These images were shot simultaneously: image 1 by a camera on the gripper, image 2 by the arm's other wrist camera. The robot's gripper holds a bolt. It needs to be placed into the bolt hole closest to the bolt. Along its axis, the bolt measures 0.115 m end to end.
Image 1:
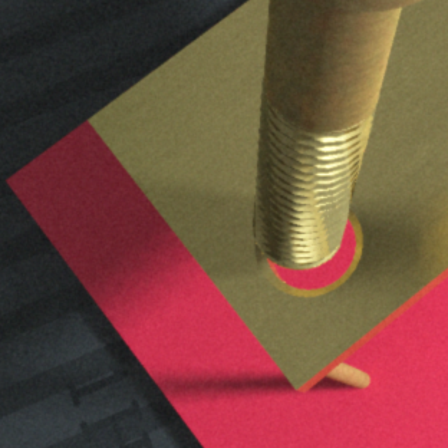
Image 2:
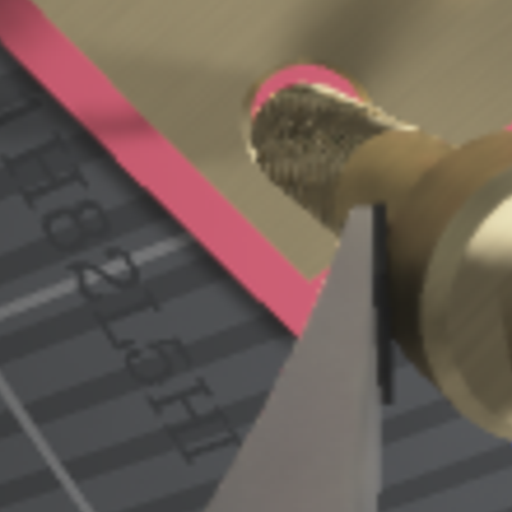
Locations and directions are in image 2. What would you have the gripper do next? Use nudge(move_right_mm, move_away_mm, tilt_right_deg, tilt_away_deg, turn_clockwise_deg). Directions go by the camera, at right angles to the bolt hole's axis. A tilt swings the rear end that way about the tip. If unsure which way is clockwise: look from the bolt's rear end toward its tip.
nudge(0.5, 0.8, -15, 16, 0)
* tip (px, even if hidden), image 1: (297, 231)
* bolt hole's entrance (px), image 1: (308, 243)
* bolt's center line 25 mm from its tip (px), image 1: (306, 178)
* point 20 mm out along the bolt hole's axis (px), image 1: (285, 223)
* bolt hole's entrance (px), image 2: (307, 122)
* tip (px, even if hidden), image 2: (301, 135)
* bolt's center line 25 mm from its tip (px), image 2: (337, 158)
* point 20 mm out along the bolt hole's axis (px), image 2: (300, 165)
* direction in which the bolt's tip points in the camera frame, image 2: [-0.28, -0.08, 0.96]
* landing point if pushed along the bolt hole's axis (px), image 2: (304, 118)
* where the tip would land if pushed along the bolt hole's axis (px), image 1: (307, 239)
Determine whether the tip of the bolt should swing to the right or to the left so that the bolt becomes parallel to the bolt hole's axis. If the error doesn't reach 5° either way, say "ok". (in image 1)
right
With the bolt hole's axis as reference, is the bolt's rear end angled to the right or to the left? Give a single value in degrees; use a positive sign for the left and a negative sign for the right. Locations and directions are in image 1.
-18
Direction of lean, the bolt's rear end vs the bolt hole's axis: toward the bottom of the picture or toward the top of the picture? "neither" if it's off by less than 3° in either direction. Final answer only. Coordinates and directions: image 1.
up
